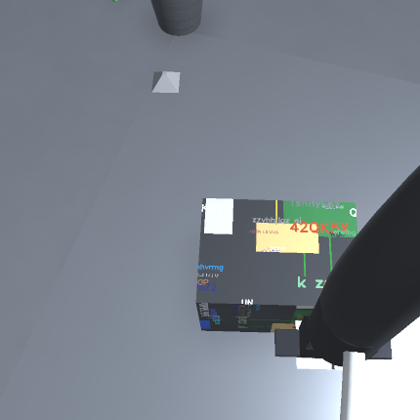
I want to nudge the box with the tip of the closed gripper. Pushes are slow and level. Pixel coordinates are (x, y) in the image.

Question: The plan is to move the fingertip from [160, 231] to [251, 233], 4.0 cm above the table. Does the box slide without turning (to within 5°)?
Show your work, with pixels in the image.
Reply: In the image, it goes mostly right.
The center of mass is at [275, 269].
The push's line passes above the center of mass.
Pushing right, above the center of mass, turns it clockwise.
Answer: No.
